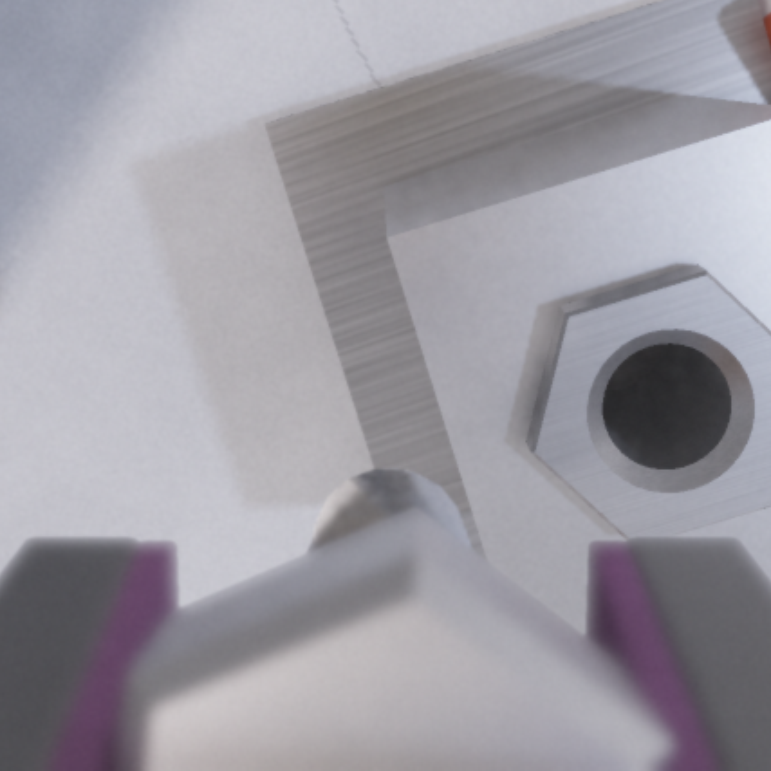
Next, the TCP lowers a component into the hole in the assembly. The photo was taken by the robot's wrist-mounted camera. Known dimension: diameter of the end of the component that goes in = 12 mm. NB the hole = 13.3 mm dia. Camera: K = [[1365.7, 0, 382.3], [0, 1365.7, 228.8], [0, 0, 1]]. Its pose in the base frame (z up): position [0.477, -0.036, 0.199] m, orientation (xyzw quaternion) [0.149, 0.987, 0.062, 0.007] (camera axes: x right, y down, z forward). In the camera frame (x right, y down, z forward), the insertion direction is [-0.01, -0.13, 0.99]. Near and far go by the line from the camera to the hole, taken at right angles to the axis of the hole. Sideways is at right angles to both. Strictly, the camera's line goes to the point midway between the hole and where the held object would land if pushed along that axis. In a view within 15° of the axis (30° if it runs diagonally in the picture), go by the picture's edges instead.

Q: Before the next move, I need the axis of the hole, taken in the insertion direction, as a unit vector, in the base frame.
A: [0.00, 0.00, -1.00]
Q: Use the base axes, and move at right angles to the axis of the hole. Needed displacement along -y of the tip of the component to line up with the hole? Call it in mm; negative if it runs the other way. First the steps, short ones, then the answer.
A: Move right ≈ 27.2 mm, along [-0.99, -0.10, 0.00]
Move farther from the camera ≈ 9.5 mm, along [-0.10, 0.99, 0.00]
y: 27.2 × -0.1 + 9.5 × 0.99 = 6.7 mm
Final answer: -6.7
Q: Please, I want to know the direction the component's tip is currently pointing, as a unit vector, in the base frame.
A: [0.03, 0.17, -0.99]
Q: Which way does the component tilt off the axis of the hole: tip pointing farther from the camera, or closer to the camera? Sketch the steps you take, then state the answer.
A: If it were straight, the component would be seen about 20° from end-on
It's seen about 10° from end-on
Its tail end leans 20 - 10 = 10° closer to the camera, so its tip points farther from the camera
Final answer: farther
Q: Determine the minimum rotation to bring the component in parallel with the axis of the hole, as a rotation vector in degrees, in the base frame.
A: [-10, 2, 0]
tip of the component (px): x=390, y=542
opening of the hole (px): x=670, y=411
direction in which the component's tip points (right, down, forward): [0.01, 0.04, 1.00]
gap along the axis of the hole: 32.1 mm
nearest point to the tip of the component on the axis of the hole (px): x=759, y=518
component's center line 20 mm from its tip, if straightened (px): x=393, y=654
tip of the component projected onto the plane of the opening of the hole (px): x=386, y=430
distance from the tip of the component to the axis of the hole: 28.8 mm
